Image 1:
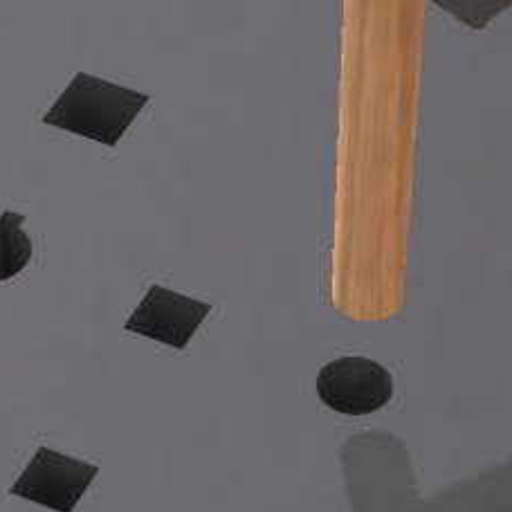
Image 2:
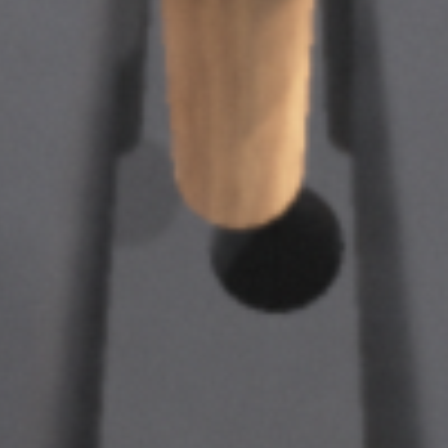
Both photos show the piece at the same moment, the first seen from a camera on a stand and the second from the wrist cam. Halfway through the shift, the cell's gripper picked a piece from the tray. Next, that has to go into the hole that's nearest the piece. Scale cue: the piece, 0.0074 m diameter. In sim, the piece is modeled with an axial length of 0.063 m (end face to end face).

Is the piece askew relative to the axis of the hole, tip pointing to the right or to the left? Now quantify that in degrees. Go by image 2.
0 degrees
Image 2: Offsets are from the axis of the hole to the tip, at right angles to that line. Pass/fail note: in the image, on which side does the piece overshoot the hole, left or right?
Left
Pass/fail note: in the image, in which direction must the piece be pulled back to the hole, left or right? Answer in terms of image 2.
Right
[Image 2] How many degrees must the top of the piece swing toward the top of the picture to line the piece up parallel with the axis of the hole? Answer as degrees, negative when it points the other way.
0
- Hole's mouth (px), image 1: (354, 385)
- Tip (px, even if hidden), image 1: (367, 300)
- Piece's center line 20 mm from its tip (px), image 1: (375, 159)
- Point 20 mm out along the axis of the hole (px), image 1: (361, 258)
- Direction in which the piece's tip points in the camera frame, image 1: [-0.03, 0.59, 0.81]
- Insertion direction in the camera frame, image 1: [-0.03, 0.59, 0.81]
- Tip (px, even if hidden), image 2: (238, 168)
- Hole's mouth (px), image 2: (276, 246)
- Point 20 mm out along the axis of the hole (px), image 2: (279, 160)
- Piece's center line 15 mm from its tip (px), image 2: (237, 93)
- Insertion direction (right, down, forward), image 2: [-0.02, 0.42, 0.91]
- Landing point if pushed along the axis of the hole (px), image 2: (239, 237)
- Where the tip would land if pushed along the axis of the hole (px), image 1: (361, 401)
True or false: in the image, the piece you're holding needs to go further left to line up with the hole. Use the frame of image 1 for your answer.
True
